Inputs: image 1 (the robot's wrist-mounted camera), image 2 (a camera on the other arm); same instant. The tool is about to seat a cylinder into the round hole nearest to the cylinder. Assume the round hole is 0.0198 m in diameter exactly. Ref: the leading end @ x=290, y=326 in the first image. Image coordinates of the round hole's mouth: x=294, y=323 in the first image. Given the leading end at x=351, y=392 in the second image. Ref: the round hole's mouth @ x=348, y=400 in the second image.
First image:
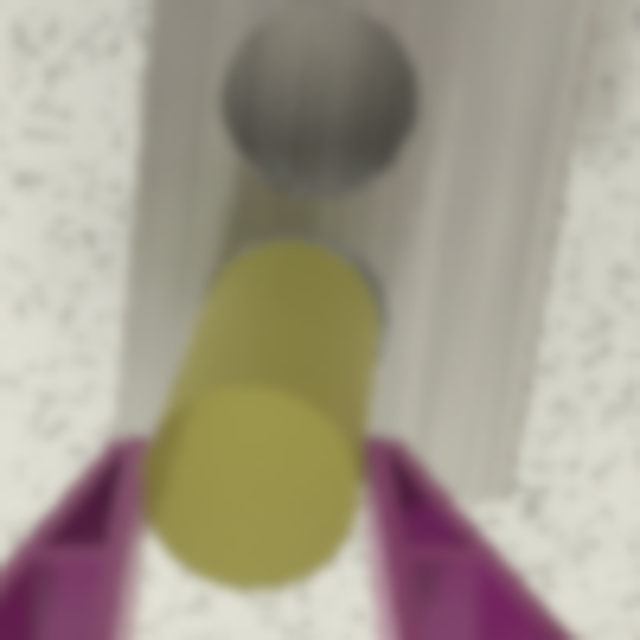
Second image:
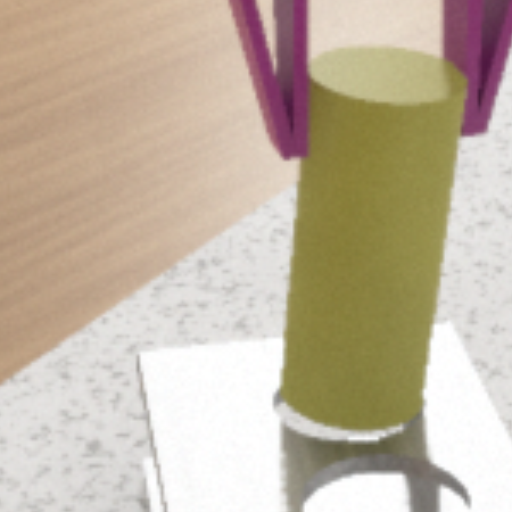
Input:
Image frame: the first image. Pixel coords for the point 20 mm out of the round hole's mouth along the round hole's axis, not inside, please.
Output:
x=298, y=397
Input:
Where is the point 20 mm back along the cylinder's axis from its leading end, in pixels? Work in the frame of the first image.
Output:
x=273, y=393
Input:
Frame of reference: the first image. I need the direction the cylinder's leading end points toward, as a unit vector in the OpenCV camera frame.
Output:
[0.10, -0.37, 0.92]
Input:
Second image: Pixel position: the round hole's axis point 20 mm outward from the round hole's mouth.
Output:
x=347, y=260
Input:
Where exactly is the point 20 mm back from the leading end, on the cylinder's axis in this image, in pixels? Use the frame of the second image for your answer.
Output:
x=367, y=252
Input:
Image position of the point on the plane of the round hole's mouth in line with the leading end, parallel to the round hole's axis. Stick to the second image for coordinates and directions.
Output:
x=351, y=400
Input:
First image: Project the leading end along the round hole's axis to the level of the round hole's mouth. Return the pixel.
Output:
x=290, y=323
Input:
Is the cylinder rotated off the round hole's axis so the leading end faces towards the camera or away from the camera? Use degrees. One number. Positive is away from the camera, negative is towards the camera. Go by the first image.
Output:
3
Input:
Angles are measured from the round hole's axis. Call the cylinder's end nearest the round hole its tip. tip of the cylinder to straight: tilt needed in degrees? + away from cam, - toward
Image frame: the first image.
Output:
-3°
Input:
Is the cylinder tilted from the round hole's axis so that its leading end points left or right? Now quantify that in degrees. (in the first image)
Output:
5 degrees right
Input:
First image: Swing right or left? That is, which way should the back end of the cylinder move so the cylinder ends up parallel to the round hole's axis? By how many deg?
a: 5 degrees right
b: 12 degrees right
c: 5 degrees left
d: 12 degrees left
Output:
a
